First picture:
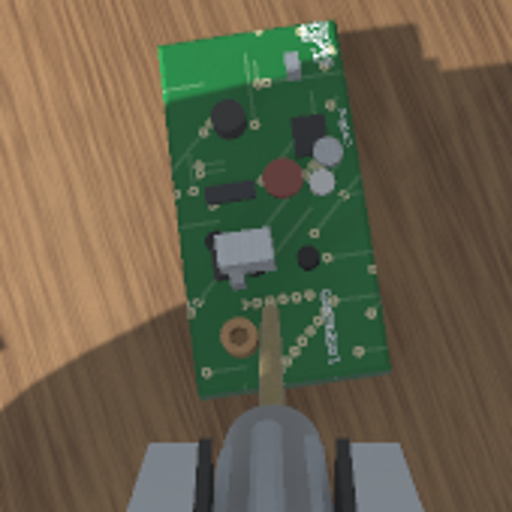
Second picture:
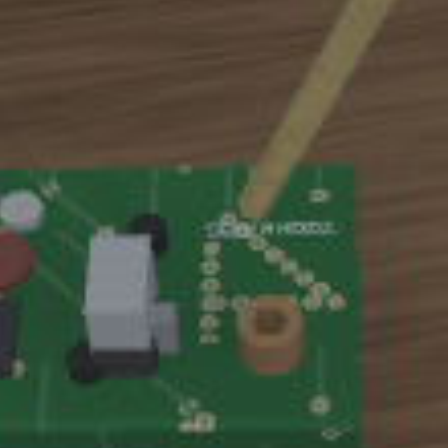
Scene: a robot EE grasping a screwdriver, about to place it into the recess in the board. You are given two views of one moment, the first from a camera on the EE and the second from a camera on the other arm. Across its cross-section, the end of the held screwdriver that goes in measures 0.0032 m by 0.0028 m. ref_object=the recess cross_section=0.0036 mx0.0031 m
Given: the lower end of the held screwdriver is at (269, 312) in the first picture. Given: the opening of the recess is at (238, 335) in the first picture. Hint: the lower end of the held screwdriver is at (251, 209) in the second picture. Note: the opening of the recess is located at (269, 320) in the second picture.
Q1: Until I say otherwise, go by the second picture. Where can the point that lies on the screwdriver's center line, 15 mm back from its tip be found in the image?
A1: (310, 106)
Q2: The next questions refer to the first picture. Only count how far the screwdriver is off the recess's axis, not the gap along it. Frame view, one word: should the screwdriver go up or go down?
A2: down
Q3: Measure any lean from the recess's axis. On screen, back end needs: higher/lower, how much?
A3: Higher, 23°
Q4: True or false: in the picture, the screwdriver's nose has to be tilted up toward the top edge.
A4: False
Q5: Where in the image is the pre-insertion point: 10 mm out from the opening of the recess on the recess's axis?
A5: (233, 326)
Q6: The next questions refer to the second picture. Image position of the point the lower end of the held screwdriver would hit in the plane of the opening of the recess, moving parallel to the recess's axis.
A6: (255, 271)
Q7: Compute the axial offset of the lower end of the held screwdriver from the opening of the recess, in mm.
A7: 9.5
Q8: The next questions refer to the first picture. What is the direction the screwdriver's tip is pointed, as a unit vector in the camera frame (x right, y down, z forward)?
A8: [0.00, -0.25, 0.97]
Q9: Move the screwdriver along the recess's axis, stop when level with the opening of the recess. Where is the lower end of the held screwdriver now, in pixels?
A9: (273, 322)
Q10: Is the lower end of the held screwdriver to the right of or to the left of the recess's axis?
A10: Right
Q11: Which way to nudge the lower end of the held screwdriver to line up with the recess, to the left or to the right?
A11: Left
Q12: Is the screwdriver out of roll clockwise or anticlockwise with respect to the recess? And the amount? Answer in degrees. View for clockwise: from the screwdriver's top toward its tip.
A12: Can't tell exactly from this view: somewhere between 30 deg clockwise and 7 deg anticlockwise. A closer look or another angle would help.
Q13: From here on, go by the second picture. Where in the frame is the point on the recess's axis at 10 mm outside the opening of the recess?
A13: (265, 257)
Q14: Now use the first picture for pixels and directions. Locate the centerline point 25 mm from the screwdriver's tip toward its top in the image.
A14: (270, 348)
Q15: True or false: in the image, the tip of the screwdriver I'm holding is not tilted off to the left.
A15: False
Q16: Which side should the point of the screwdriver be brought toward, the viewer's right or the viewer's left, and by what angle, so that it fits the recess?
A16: The viewer's right, 4°
